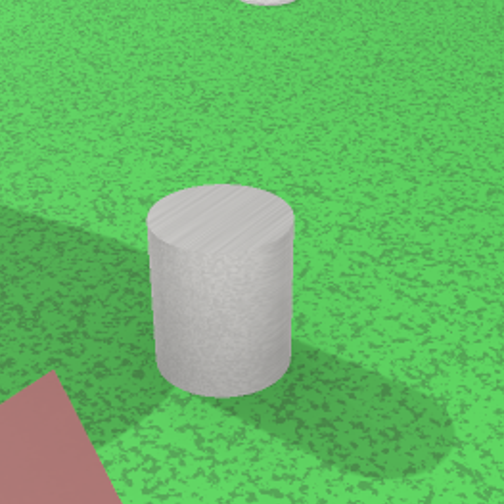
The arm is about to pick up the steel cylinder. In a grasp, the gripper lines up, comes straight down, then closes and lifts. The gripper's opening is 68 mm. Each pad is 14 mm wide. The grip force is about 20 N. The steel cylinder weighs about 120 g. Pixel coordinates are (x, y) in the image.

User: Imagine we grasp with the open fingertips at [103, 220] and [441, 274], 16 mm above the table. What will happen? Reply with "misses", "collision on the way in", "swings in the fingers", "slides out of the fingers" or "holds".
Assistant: slides out of the fingers
